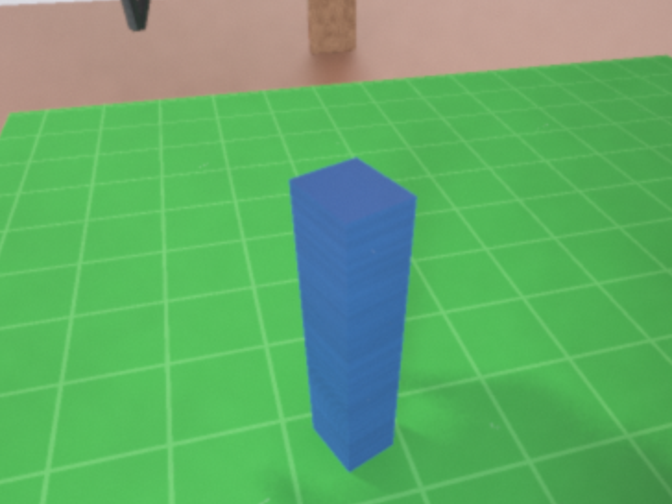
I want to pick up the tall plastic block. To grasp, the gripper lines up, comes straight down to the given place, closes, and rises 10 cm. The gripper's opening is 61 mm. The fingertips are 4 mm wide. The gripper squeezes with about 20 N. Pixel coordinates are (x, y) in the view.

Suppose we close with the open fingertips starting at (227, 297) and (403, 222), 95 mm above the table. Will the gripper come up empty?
No
